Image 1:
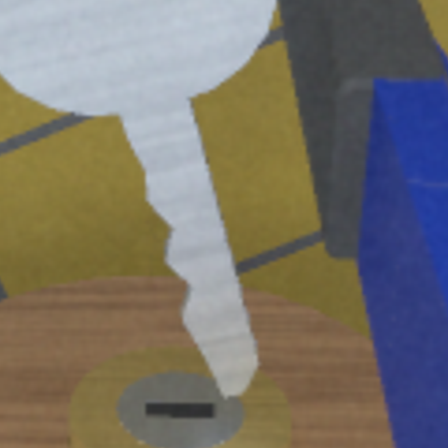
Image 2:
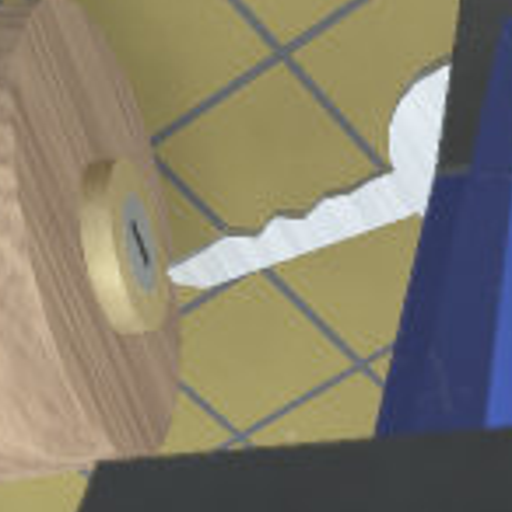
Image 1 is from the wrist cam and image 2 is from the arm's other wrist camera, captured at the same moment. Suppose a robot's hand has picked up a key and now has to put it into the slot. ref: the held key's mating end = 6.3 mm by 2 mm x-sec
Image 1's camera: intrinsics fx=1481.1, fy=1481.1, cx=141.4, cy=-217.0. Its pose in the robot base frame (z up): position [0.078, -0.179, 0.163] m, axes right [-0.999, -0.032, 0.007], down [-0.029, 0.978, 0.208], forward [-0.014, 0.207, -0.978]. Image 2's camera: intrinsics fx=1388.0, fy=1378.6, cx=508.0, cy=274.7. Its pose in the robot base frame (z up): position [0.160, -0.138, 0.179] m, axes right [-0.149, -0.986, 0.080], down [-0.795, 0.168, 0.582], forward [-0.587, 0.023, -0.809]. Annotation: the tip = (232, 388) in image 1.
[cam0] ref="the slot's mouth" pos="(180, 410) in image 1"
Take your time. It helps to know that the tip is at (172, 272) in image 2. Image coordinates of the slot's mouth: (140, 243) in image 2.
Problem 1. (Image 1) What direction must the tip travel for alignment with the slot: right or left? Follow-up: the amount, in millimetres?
4.9 mm left

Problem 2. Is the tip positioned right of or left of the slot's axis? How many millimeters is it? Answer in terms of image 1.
4.9 mm right

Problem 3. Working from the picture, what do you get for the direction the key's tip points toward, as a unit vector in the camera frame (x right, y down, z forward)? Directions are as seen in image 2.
[-0.91, 0.31, 0.27]

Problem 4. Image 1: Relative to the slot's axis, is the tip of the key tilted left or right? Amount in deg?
15 degrees right

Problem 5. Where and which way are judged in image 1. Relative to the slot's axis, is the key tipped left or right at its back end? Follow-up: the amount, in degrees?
15 degrees left

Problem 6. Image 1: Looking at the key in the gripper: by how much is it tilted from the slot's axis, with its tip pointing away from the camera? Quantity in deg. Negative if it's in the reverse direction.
8

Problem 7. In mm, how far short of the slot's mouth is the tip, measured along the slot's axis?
2.6 mm

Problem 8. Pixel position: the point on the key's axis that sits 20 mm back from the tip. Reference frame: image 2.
(314, 220)

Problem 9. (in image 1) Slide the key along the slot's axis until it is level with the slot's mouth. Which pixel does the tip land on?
(231, 412)

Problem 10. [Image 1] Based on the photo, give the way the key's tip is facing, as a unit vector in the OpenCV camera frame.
[0.24, 0.92, 0.31]

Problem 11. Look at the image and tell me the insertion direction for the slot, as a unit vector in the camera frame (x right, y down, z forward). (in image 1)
[-0.03, 0.98, 0.21]

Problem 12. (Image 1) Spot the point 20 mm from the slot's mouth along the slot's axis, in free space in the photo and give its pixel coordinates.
(188, 220)

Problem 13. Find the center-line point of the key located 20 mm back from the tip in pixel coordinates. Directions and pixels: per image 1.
(185, 215)

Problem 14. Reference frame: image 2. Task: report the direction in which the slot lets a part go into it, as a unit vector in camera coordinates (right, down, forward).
[-0.99, 0.17, 0.02]

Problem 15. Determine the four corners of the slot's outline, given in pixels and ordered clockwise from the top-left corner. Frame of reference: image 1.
(145, 402), (213, 403), (215, 418), (146, 417)

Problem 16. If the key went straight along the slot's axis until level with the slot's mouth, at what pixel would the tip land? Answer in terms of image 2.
(152, 275)
